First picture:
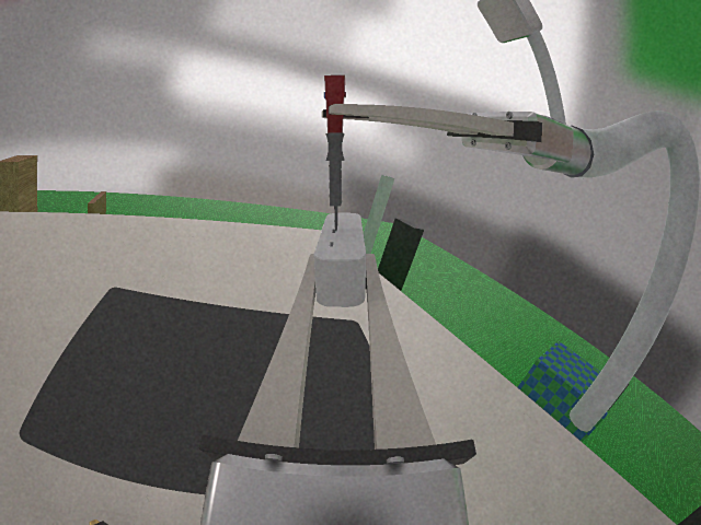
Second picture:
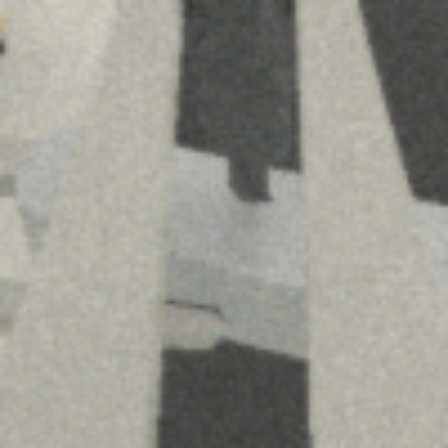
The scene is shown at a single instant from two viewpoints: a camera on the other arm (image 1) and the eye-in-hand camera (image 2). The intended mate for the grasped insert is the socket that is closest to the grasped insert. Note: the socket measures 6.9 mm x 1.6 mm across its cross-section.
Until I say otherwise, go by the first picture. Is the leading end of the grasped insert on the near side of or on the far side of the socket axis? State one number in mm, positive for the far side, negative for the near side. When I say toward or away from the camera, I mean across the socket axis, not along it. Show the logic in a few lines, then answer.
The first picture: tip at x=336, y=230, socket at x=333, y=230
The second picture: tip at x=249, y=200, socket at x=252, y=195
Let g be the gap along the axis, d the offset away from the first picture's camera, and s the offset to the right in the first picture
s ≈ 1.4 mm
In the first picture it looks 0.1 mm out along the axis: 0.96 g + 0.29 d = 0.1
In the second picture it looks -0.5 mm across the axis (right is positive): 0.96 d - 0.29 s = -0.5
Solving: g = 0.1 mm, d = -0.1 mm
Answer: -0.1

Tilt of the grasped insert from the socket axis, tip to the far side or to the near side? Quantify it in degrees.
0 degrees
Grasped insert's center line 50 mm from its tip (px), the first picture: x=335, y=137
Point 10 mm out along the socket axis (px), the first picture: x=333, y=213
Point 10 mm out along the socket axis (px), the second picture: x=250, y=157
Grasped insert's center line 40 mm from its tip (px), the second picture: x=241, y=30
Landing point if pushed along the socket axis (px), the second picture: x=249, y=201
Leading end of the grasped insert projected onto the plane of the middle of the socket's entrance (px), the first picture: x=336, y=230
